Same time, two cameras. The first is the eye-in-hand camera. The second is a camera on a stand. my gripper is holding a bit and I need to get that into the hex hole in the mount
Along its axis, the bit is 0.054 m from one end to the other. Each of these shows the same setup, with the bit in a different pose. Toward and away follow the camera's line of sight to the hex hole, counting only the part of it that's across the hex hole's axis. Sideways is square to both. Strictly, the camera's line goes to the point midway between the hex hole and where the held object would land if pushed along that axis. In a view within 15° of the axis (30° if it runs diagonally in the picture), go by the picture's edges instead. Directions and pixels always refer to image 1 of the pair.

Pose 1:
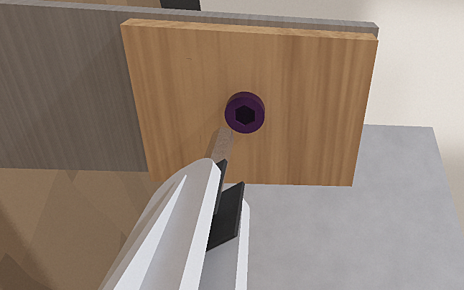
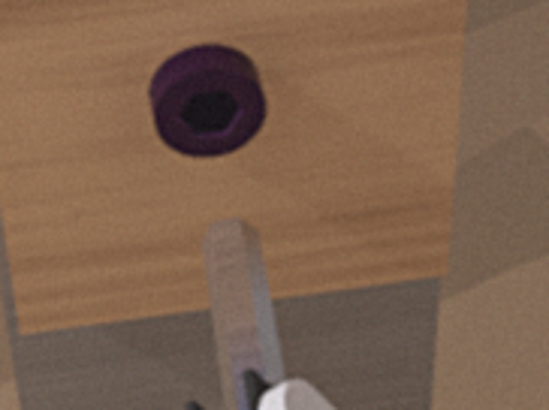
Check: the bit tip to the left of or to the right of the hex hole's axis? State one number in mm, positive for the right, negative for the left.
-7.3
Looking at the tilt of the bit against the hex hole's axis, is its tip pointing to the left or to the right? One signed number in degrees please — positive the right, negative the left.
1
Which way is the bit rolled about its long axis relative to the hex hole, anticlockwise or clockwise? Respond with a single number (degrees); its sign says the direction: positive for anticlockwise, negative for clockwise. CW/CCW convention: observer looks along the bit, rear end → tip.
11
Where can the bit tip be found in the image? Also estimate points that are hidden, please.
(223, 135)

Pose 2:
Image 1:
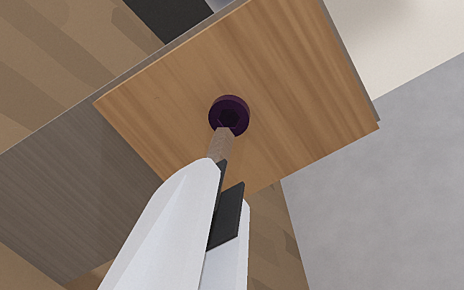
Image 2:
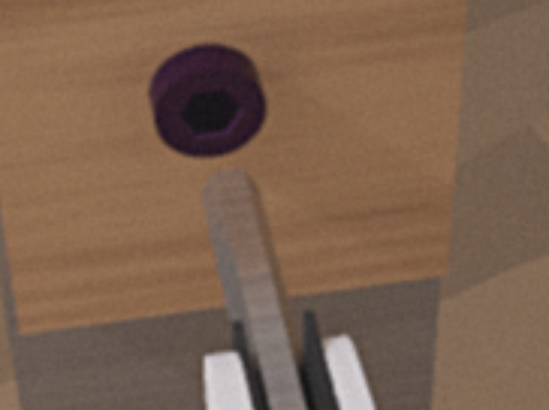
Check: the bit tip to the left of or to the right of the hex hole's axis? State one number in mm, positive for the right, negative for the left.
0.0
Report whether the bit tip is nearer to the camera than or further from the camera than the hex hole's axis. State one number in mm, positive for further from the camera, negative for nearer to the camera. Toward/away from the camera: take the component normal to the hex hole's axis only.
0.0
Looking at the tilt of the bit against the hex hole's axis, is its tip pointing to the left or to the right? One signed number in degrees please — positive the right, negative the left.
0
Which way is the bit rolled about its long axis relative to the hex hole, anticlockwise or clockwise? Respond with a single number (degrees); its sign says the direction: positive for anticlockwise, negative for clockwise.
0
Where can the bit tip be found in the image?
(223, 135)
